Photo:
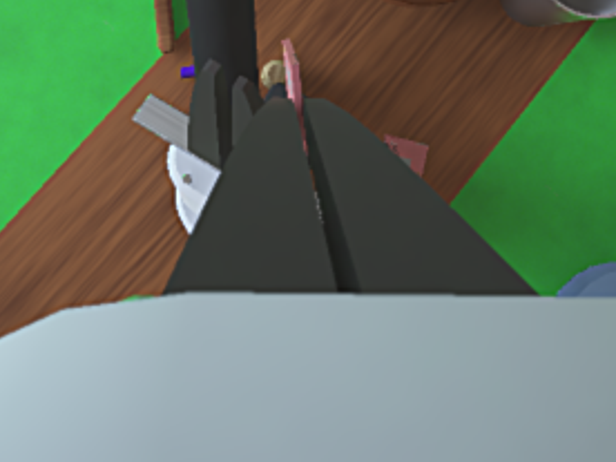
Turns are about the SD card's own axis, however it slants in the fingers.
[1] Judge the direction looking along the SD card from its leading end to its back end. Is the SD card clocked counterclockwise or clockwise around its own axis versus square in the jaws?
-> clockwise
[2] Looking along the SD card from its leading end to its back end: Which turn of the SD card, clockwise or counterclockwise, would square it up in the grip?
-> counterclockwise
